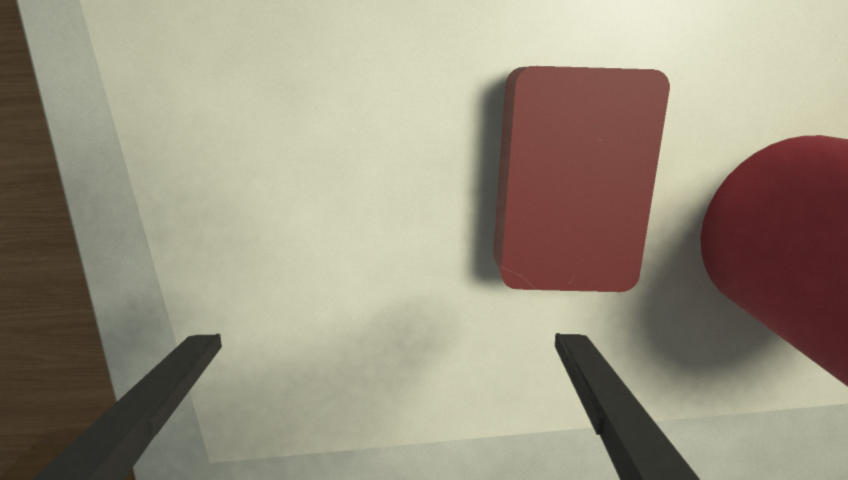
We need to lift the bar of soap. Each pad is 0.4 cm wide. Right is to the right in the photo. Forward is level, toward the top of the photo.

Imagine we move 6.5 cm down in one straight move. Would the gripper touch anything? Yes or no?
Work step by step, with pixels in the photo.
Path of the gripper's tip: [388, 339] to [399, 259]
Height above the table: 7.2 cm to 0.7 cm
After 5.0 cm, a finger hits the bar of soap at [524, 277].
Answer: Yes
